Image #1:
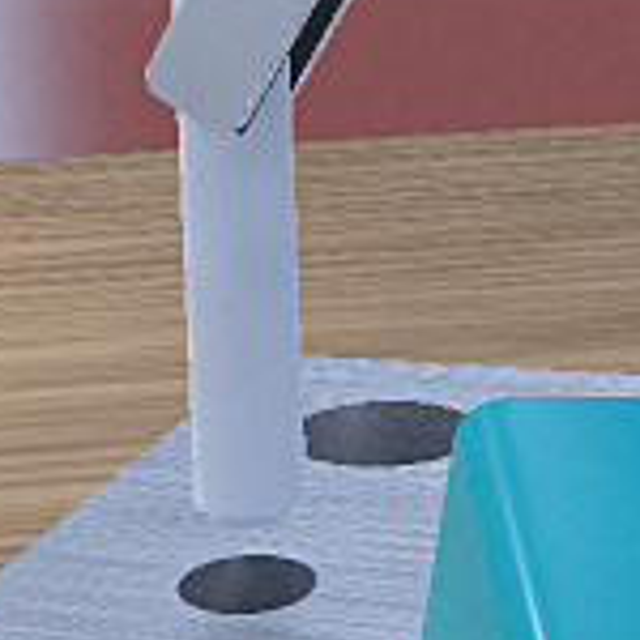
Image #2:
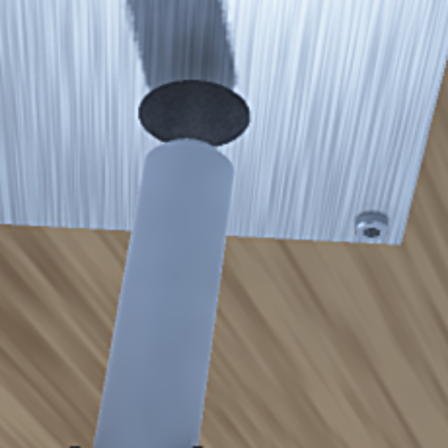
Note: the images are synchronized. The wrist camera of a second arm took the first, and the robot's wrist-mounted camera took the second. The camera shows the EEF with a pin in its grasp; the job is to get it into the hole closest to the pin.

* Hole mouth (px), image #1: (247, 583)
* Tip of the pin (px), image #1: (251, 516)
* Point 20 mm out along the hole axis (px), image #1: (237, 420)
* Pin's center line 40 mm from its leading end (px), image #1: (237, 174)
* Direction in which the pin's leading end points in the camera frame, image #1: [0.04, 0.99, 0.11]
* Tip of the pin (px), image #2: (190, 157)
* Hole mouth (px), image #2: (194, 115)
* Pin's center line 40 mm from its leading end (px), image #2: (151, 413)
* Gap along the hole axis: 8.3 mm
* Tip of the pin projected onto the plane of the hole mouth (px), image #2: (193, 111)
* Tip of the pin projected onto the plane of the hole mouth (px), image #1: (255, 583)
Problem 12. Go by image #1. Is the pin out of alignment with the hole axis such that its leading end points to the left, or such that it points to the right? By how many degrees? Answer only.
Left, 1°
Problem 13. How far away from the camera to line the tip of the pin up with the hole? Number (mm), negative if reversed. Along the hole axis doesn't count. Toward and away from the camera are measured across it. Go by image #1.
0.2
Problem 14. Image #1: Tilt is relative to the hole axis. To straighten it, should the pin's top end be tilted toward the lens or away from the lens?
Toward the lens, 4 degrees.
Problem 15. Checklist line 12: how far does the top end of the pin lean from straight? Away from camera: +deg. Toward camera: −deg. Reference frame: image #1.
4°
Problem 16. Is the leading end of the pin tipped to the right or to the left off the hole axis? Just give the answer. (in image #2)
Right
